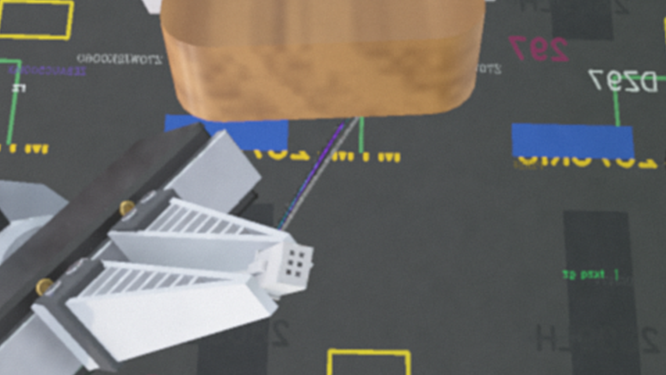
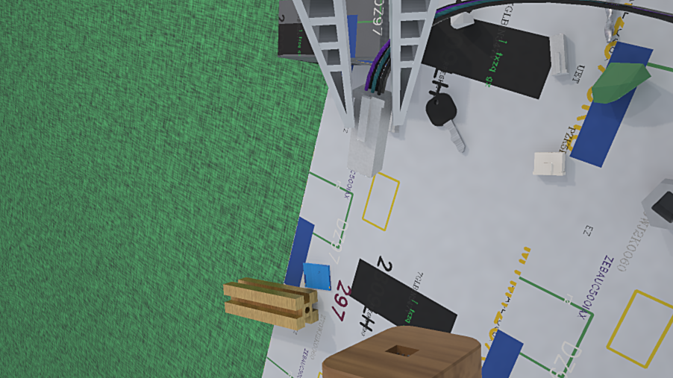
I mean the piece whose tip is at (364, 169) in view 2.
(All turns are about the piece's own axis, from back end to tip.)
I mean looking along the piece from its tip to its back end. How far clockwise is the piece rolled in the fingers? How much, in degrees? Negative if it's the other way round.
-32
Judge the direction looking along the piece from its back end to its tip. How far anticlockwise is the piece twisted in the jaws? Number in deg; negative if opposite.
-32
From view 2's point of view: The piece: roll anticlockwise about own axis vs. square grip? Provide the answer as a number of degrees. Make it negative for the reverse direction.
-32
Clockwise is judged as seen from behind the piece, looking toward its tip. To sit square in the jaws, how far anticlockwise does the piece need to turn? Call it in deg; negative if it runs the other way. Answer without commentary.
+32
